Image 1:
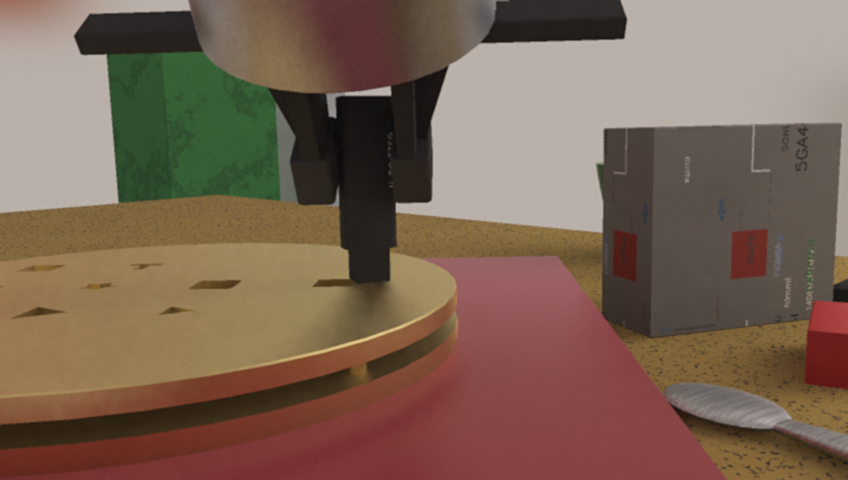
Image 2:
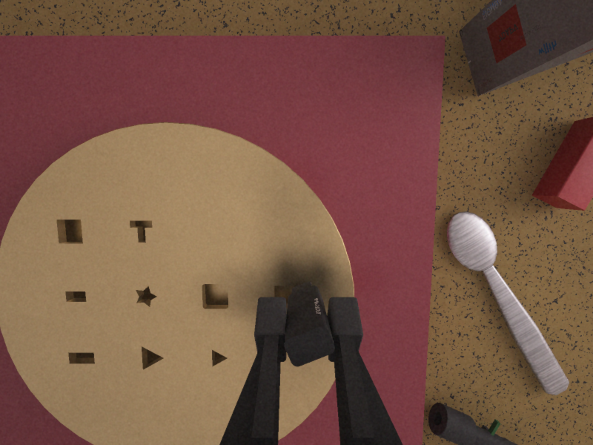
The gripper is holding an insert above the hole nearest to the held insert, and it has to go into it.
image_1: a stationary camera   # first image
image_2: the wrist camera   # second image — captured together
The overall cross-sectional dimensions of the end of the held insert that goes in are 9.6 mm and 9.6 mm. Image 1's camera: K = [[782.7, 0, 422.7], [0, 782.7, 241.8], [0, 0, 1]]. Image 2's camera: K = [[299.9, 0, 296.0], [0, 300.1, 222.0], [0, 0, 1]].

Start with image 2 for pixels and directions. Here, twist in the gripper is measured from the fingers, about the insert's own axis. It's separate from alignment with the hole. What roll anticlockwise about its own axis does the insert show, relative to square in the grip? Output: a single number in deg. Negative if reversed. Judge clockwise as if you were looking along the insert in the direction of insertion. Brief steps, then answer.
Across its tip, its midline runs from x=296, y=296 to x=313, y=289
Square in the fingers, that would run from x=295, y=292 to x=314, y=292
So it's rolled about 22° anticlockwise
Final answer: +22

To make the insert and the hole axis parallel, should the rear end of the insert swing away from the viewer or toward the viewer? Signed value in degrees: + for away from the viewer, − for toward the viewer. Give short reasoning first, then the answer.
Tip at x=304, y=292
50 mm back along its center line: x=309, y=344
If it were straight, that would be at x=309, y=347
The difference has a component of 3.4 px toward the viewer
At about 2.9 px/mm, that's 3.4 / 2.9 = 1.2 mm
Its rear end leans asin(1.2 / 50) = 1° that way, so its tip points away from the viewer
Final answer: +1

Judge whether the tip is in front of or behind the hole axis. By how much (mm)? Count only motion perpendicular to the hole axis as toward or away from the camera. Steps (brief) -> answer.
Image 2: tip at x=304, y=292, hole at x=284, y=296
Image 1: tip at x=369, y=279, hole at x=334, y=282
Let g be the gap along the axis, d the offset away from image 2's camera, and s the offset to the right in image 2
s ≈ 9.8 mm
In image 2 it looks -2.7 mm out along the axis: 0.36 g + 0.93 d - 0.08 s = -2.7
In image 1 it looks 0.4 mm out along the axis: 0.98 g - 0.19 d - 0.03 s = 0.4
Solving: g = 0.3 mm, d = -2.2 mm
Final answer: in front, 2.2 mm

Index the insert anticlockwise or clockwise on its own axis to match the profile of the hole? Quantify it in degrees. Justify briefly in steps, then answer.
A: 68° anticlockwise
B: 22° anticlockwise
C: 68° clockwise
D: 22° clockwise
Across its tip, its midline runs from x=296, y=296 to x=313, y=289
Matched to the hole, that would run from x=295, y=292 to x=314, y=292
So it's rolled about 22° anticlockwise
Final answer: D

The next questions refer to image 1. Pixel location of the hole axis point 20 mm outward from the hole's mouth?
x=331, y=212

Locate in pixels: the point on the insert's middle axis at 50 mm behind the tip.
x=364, y=102

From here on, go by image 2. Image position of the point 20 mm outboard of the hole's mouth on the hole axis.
x=283, y=313

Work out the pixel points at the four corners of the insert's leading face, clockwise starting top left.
x=292, y=288, x=309, y=281, x=317, y=297, x=299, y=304

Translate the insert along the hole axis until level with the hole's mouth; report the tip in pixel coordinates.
x=304, y=292

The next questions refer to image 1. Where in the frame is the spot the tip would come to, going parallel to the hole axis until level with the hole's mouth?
x=369, y=281
